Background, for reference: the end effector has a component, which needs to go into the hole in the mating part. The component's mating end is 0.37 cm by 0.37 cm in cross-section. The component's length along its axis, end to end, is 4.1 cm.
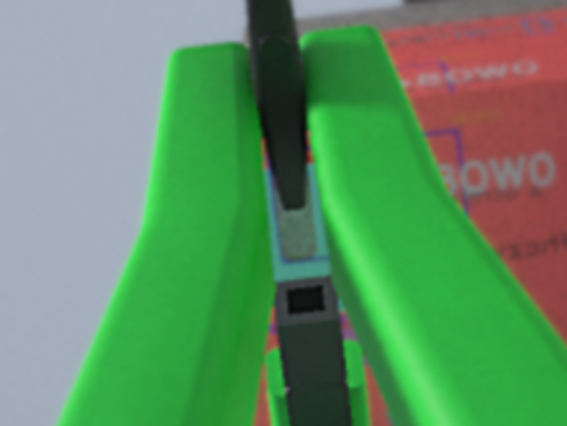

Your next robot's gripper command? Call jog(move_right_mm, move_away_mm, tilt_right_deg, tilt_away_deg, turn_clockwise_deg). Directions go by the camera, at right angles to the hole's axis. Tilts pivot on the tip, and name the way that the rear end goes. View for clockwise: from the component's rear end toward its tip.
jog(0.0, 0.0, 0, 0, 0)
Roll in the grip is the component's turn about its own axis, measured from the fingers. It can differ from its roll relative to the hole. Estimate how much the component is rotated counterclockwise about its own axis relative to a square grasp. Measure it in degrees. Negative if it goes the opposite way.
0.0
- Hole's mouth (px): [305, 299]
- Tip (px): [299, 253]
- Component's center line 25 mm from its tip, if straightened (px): [274, 46]
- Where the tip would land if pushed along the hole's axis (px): [305, 299]
